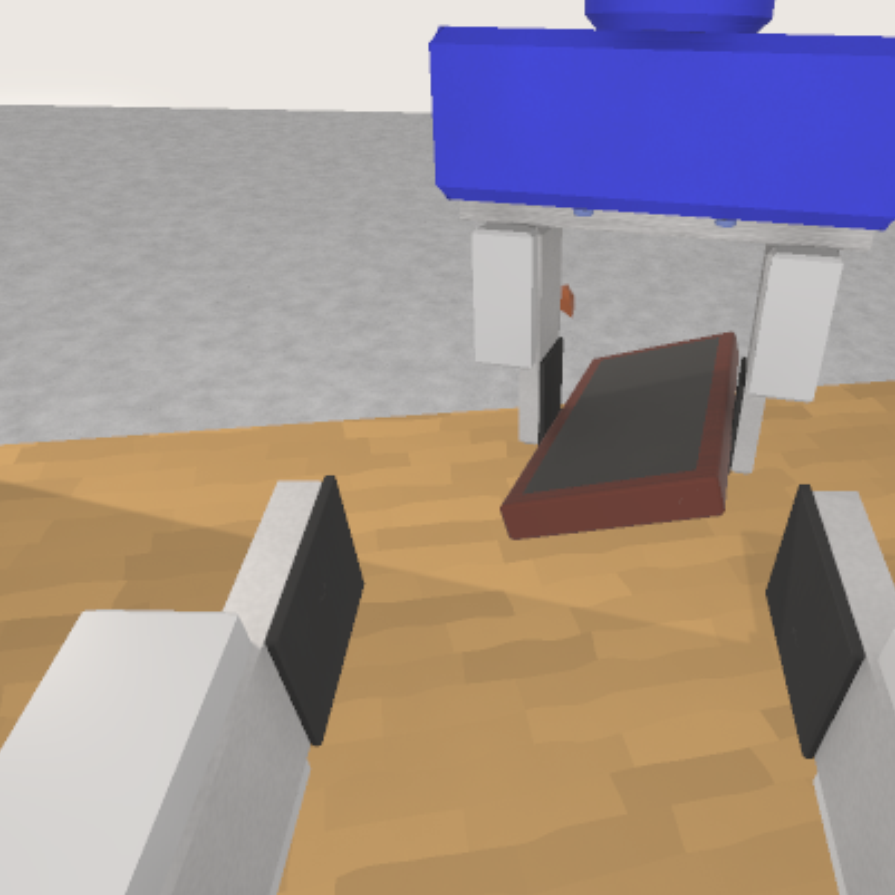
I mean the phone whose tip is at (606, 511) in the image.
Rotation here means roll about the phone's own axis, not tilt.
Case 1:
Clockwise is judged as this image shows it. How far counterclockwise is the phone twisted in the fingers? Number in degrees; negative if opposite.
18
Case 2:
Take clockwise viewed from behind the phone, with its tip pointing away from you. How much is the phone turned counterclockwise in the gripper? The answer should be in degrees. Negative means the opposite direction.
-18
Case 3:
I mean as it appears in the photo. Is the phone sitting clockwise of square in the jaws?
No
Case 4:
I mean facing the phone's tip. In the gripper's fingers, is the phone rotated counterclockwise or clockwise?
Counterclockwise
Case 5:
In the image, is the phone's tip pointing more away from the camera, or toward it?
Toward
